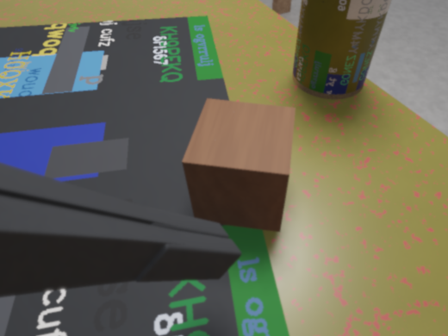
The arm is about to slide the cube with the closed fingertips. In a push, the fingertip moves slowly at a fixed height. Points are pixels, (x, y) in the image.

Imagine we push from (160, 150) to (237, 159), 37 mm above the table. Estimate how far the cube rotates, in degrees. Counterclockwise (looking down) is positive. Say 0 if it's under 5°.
28
